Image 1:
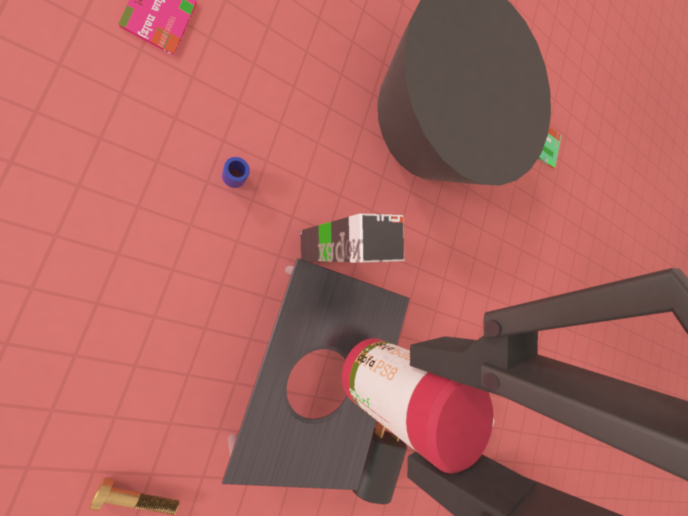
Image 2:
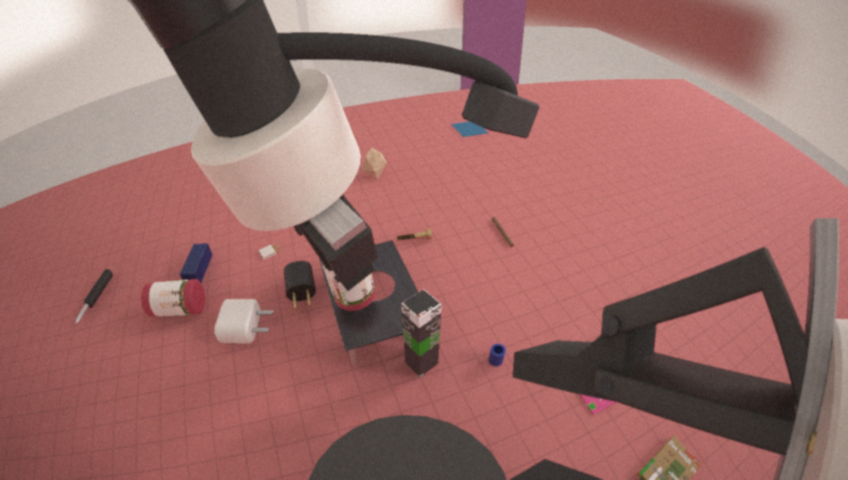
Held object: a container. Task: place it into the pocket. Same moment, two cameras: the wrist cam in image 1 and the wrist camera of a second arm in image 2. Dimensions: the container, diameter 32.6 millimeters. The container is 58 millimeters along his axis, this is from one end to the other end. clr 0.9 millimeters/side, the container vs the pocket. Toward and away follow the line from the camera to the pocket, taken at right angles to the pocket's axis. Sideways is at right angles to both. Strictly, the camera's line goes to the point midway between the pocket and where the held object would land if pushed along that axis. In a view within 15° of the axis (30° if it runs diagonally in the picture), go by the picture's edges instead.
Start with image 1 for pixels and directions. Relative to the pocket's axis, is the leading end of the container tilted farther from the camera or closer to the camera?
closer
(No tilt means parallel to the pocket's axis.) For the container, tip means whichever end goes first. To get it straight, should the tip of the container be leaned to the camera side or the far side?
Lean it 4° to the far side.
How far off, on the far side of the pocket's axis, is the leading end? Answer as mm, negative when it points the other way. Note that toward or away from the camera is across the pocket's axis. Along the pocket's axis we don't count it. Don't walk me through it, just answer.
11.9
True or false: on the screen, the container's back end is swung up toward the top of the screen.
True
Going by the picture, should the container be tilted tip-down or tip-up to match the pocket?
tip-up
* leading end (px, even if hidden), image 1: [368, 370]
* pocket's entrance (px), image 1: [321, 384]
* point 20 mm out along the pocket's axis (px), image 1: [337, 401]
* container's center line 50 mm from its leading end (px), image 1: [446, 414]
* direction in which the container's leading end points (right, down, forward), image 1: [-0.48, 0.01, 0.88]
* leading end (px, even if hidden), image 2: [355, 295]
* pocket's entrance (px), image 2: [374, 284]
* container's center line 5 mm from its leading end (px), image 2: [354, 291]
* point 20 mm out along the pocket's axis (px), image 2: [372, 267]
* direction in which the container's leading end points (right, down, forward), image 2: [0.07, 0.71, 0.70]
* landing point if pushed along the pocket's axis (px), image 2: [356, 302]
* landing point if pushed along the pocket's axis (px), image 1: [360, 364]
